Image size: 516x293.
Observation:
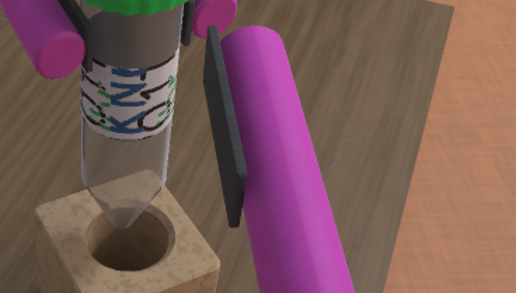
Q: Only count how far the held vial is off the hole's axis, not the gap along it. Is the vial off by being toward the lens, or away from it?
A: Away from the lens, 1.5 mm.

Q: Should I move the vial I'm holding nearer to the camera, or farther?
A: I should move it nearer.

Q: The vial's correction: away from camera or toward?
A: Toward the camera.

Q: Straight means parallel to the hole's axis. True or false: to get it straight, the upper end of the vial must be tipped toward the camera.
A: False

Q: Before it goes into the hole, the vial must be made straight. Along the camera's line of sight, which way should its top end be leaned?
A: Away from the camera

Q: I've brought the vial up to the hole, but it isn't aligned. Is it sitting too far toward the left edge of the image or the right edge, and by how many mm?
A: The left edge, 2.0 mm
